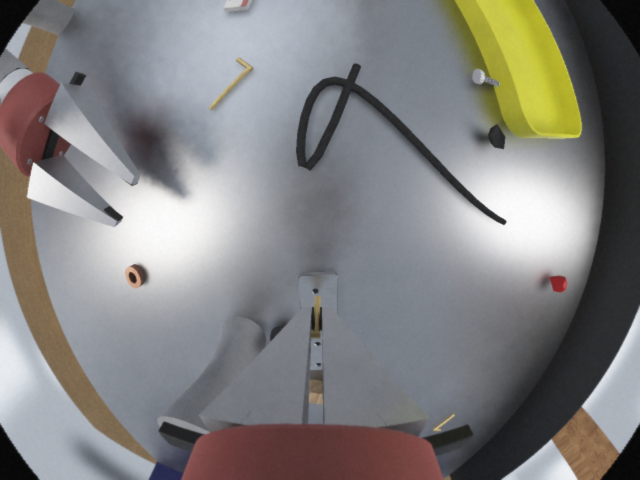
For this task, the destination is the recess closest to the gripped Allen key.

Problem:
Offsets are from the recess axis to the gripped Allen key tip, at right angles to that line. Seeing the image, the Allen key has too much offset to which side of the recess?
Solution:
The right
